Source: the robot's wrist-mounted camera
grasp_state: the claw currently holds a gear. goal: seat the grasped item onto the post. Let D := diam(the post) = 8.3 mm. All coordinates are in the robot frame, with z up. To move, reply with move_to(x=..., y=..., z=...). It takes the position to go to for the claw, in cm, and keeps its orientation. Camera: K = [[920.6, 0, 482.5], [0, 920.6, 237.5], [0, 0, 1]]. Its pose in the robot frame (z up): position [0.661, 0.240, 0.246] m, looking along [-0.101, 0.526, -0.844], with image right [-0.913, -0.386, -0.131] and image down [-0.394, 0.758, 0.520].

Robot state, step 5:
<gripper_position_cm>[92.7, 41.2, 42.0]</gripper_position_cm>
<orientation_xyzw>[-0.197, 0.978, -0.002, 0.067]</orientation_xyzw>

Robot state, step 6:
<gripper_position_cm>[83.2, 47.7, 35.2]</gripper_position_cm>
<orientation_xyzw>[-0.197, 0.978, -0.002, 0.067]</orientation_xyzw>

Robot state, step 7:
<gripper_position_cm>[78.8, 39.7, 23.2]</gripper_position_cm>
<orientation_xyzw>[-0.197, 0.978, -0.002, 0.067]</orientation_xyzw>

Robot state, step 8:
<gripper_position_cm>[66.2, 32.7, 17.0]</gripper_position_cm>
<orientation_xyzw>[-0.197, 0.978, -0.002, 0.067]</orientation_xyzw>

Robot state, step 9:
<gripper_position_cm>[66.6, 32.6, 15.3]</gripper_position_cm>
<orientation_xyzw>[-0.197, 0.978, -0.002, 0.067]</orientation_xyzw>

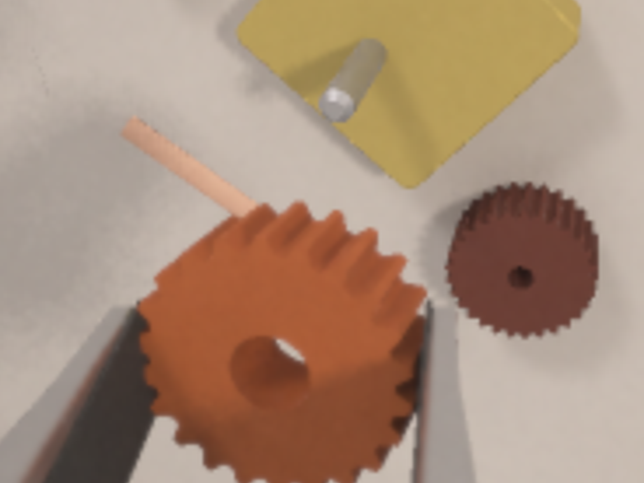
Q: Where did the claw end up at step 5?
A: [92.7, 41.2, 42.0]
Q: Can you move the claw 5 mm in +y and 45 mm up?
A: move_to(x=66.6, y=33.1, z=19.8)
